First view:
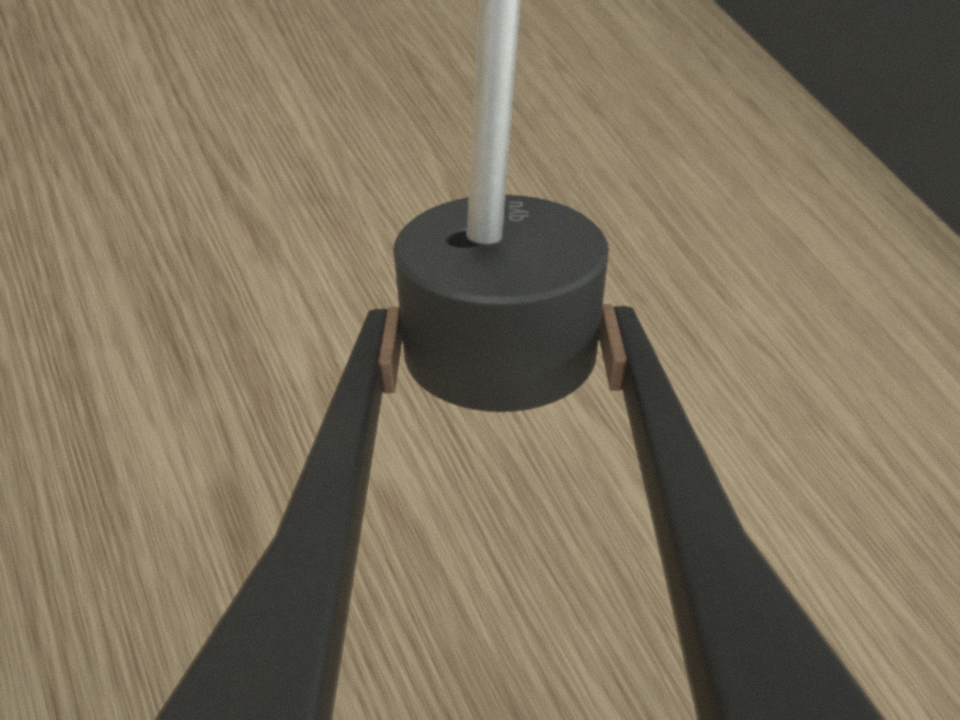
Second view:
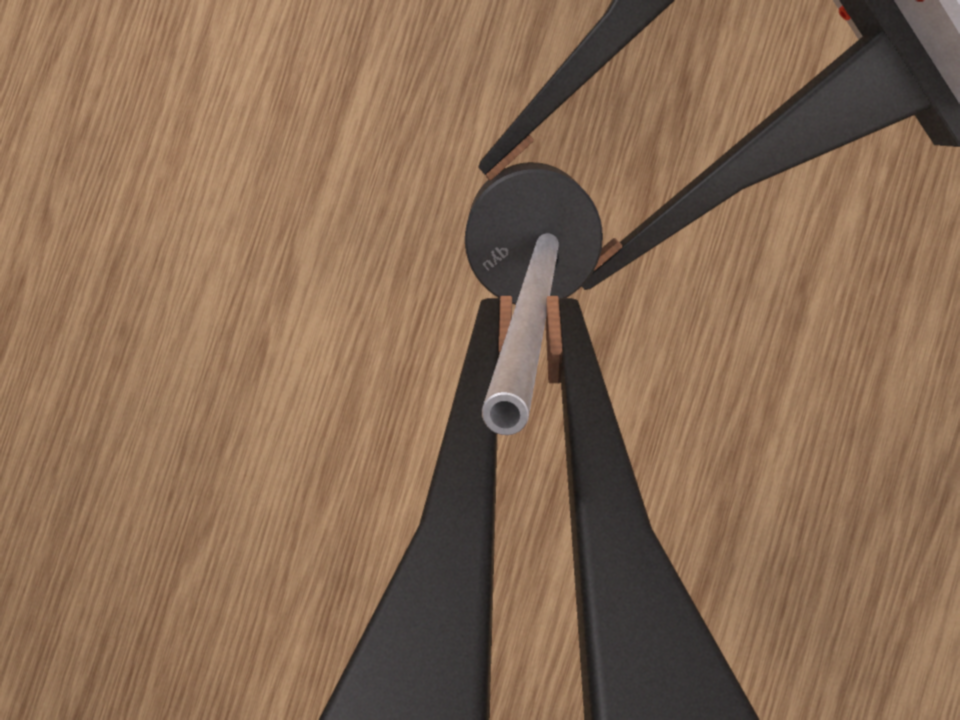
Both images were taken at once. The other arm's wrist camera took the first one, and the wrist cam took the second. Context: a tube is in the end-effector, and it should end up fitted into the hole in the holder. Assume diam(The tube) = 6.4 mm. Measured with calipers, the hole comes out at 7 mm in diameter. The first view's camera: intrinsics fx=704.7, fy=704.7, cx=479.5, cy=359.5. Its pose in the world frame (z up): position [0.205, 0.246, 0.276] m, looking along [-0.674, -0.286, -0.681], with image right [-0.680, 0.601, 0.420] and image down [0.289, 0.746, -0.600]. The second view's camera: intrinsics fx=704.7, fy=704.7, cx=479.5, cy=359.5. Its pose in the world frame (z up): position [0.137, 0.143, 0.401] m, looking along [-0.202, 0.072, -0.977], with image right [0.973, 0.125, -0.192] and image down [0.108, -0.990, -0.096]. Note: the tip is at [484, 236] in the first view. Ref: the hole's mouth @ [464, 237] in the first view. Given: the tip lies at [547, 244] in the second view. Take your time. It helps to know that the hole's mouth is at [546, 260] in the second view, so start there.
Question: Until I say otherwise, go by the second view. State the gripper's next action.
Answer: Tilt the tube's back end 7° to the right, pivoting on its tip. Move the tube 5.1 mm toward the bottom of the picture. Then push it straight in.
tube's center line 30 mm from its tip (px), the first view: [495, 60]
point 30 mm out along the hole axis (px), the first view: [459, 72]
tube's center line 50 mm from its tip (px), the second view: [536, 289]
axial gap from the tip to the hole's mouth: 2.1 mm
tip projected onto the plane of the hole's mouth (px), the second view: [546, 243]
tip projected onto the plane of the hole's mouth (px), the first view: [484, 246]

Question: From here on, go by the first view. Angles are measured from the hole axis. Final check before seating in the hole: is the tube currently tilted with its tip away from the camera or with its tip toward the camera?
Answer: It is tilted with its tip 5° toward the camera.

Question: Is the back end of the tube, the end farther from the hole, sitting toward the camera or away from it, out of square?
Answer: Away from it

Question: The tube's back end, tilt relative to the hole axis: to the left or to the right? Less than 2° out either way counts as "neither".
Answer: right

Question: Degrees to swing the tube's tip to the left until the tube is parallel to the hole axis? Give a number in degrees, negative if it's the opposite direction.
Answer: -4
